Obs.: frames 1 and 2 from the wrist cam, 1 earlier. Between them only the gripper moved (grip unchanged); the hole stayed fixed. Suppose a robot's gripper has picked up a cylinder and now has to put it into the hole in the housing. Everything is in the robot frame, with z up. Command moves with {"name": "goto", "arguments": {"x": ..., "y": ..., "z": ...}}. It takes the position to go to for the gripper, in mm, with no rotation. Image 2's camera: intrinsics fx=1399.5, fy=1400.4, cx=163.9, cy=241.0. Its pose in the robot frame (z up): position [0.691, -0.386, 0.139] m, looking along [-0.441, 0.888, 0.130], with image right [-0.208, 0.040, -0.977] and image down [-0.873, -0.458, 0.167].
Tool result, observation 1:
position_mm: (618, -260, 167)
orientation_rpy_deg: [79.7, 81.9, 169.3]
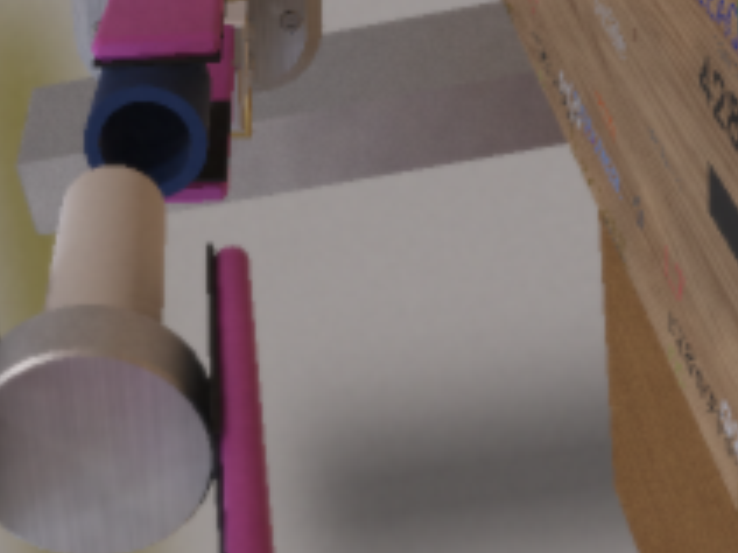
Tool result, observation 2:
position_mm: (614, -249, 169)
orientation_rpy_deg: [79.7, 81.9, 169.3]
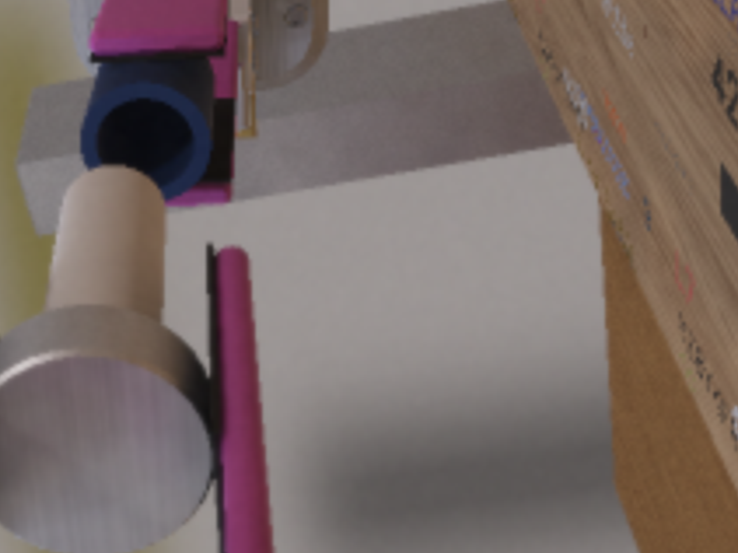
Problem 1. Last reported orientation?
[79.7, 81.9, 169.3]
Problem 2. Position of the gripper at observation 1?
(618, -260, 167)
